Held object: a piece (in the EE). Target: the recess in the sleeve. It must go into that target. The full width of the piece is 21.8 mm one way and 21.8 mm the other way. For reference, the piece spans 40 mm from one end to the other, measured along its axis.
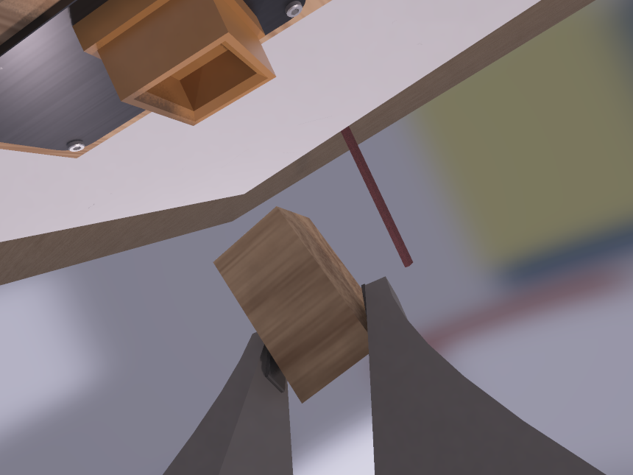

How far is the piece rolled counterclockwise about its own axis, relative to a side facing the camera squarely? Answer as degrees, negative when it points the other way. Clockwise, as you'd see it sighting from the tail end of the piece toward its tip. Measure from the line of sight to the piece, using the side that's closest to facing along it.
20
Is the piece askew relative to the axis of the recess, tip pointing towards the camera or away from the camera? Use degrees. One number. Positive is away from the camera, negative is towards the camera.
17
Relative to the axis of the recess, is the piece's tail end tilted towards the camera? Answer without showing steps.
Yes
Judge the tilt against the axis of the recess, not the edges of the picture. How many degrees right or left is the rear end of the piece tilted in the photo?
9° right.
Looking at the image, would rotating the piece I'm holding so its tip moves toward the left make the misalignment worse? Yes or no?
Yes
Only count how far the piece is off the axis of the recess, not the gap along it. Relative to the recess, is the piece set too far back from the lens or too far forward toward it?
Too far back from the lens, 3.7 mm.
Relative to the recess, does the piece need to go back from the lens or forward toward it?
Forward toward the lens, 3.7 mm.
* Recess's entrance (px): [207, 87]
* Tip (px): [265, 238]
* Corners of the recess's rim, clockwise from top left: [145, 97], [222, 48], [259, 79], [196, 117]
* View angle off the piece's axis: 70°
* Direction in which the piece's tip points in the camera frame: [-0.58, -0.77, 0.27]
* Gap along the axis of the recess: 42.6 mm
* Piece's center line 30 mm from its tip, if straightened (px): [311, 338]
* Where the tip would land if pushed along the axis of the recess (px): [199, 97]
